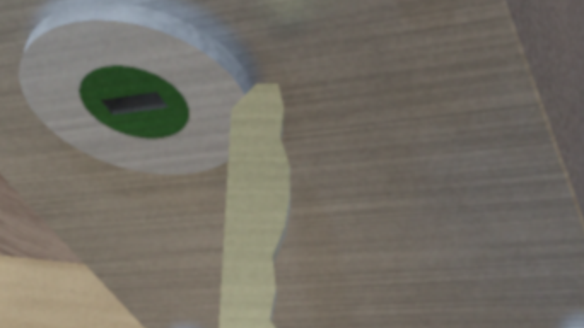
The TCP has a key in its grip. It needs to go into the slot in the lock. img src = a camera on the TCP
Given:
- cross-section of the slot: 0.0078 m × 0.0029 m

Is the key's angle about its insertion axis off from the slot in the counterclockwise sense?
No.
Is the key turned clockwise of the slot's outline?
Yes.
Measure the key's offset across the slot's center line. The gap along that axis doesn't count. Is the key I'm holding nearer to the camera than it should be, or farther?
It's nearer than it should be.
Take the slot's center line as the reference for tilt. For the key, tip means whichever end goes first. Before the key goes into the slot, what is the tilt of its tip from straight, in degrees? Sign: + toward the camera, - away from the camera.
+6.7°
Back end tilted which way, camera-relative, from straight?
Away from the camera.
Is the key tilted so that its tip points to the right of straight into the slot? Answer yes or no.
no
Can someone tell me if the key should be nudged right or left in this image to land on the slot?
It should be nudged left.
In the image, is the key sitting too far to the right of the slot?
Yes
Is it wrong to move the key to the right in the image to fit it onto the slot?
Yes
